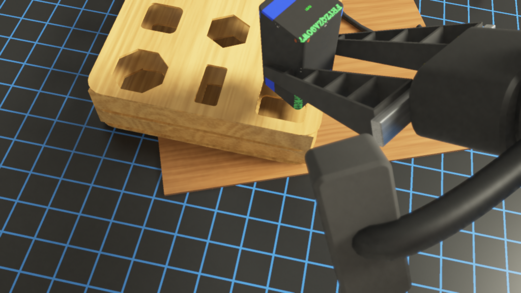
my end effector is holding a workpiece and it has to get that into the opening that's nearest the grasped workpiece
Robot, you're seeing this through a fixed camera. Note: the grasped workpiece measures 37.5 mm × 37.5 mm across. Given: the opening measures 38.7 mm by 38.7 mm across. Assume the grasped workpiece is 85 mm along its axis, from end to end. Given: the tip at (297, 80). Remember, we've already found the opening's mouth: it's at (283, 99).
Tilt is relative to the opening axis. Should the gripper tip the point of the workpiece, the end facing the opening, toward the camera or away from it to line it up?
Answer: Toward the camera
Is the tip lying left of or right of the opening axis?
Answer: Right
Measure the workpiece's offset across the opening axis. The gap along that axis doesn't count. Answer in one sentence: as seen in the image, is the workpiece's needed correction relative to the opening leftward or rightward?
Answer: Its needed correction is leftward.
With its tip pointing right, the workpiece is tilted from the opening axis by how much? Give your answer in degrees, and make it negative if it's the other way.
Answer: +4
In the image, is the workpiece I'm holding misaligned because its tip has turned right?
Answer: Yes
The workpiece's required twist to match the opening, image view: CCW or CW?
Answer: CCW
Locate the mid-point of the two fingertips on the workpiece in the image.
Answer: (287, 56)
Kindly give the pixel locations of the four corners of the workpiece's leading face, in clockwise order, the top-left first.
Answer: (262, 81), (296, 51), (331, 80), (297, 111)
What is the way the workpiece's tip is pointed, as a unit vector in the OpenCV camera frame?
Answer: [0.04, 0.39, 0.92]
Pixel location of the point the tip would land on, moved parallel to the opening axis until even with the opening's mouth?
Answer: (292, 101)
